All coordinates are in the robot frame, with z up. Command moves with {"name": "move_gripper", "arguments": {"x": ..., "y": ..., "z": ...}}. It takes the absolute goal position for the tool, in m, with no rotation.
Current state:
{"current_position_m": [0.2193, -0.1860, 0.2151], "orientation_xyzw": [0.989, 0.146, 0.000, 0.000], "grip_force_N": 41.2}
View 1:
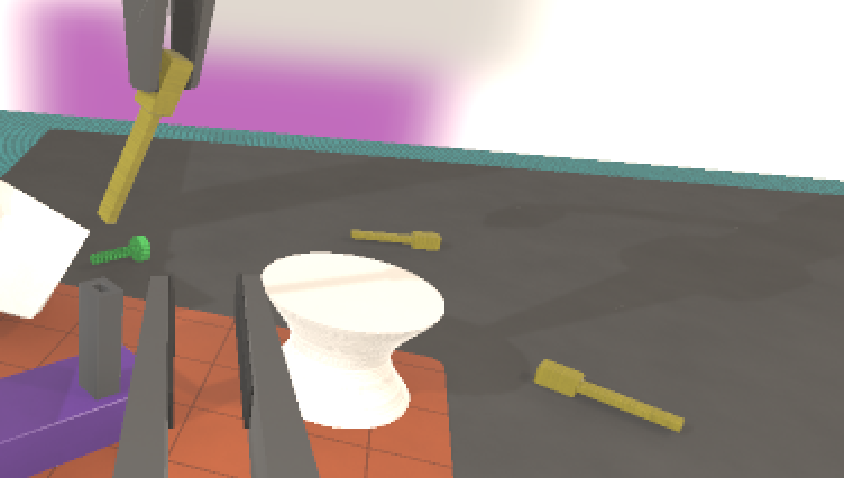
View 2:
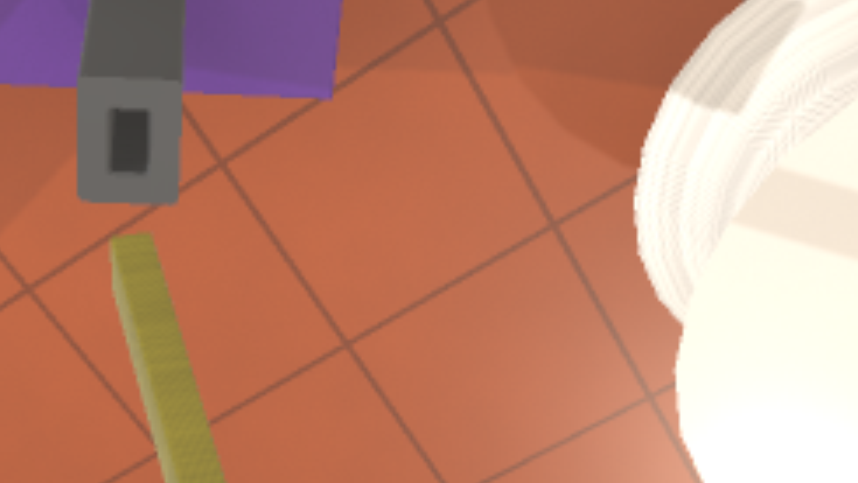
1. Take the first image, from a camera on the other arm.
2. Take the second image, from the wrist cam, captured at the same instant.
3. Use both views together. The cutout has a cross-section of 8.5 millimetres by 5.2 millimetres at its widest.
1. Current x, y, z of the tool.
[0.2193, -0.1860, 0.2151]
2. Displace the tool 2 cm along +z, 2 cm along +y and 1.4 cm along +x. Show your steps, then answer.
Now at [0.2193, -0.1860, 0.2151]
Move by [0.0140, 0.0200, 0.0200]
x: 0.2193 + 0.0140 = 0.2333
y: -0.1860 + 0.0200 = -0.1660
z: 0.2151 + 0.0200 = 0.2351
=> {"name": "move_gripper", "arguments": {"x": 0.2333, "y": -0.1660, "z": 0.2351}}
